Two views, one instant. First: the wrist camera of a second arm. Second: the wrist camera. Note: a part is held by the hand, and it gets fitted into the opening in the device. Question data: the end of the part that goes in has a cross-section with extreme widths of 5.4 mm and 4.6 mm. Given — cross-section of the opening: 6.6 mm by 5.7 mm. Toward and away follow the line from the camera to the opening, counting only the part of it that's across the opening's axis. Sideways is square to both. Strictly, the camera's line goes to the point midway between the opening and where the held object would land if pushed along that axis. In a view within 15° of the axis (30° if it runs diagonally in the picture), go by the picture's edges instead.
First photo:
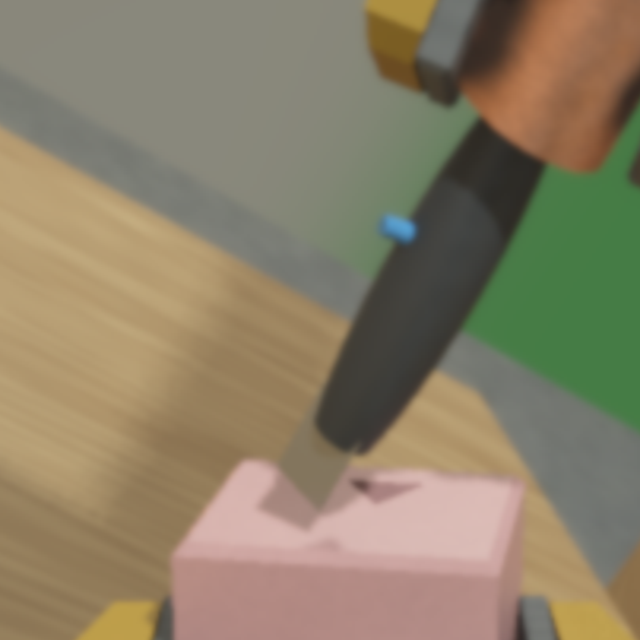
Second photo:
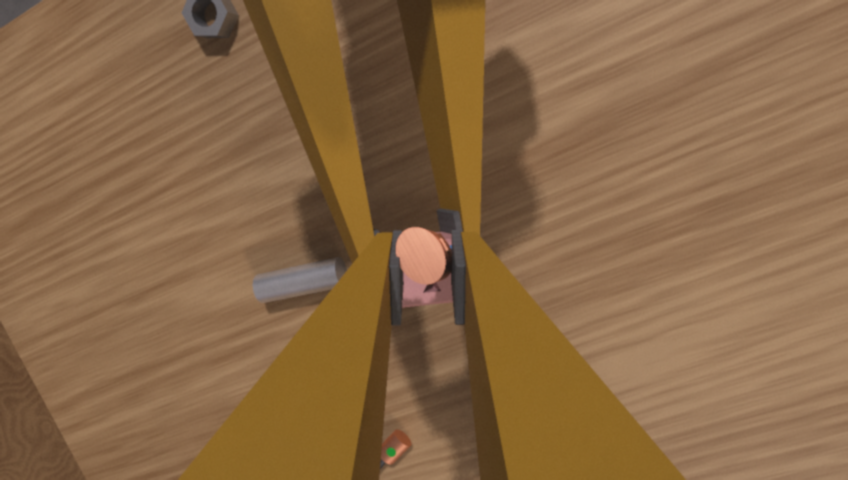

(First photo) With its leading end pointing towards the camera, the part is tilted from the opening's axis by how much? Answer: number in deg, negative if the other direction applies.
-14.4
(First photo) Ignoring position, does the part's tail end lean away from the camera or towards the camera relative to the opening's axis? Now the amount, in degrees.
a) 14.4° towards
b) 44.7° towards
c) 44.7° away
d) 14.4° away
a
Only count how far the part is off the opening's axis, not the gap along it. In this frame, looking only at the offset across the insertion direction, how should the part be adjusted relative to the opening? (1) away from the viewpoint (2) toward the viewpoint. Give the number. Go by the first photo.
1
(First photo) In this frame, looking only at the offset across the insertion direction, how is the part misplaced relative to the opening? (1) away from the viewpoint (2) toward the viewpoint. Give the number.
2
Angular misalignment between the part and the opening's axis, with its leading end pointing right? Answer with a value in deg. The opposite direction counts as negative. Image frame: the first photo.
-26.6
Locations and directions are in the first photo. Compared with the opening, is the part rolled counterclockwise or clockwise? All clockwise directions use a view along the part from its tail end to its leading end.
Counterclockwise
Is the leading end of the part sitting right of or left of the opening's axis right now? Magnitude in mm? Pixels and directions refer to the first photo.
Left, 5.7 mm
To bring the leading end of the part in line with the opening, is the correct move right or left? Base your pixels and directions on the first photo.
Right
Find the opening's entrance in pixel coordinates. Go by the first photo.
(383, 489)
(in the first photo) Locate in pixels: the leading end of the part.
(310, 487)
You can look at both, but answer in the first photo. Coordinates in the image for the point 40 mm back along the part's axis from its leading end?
(580, 24)
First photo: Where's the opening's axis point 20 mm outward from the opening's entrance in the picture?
(384, 244)
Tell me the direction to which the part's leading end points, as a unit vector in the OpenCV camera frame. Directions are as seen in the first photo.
[-0.45, 0.72, 0.53]
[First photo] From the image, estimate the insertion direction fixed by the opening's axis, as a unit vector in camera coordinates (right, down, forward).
[0.00, 0.92, 0.38]
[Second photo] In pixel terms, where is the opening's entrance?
(432, 286)
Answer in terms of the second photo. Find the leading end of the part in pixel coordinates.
(446, 255)
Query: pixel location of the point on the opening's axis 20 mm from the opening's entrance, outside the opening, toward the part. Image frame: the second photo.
(456, 297)
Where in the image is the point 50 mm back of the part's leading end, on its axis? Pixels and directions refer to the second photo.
(421, 255)
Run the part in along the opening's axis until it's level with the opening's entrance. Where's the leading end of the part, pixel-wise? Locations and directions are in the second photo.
(442, 254)
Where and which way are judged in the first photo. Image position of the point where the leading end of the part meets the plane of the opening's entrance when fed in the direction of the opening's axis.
(311, 530)
